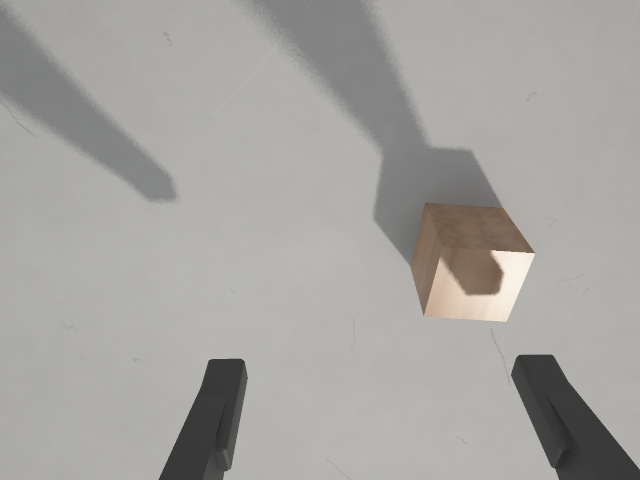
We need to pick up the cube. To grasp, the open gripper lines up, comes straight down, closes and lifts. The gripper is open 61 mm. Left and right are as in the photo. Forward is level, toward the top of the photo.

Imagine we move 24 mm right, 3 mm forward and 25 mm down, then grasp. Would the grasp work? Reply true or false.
true

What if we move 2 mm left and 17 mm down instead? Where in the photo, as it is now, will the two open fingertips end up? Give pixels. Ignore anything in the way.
(247, 318) and (480, 314)

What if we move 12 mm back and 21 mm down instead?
(261, 337) and (475, 333)

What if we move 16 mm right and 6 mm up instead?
(313, 389) and (594, 386)

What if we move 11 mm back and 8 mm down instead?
(255, 372) and (491, 369)
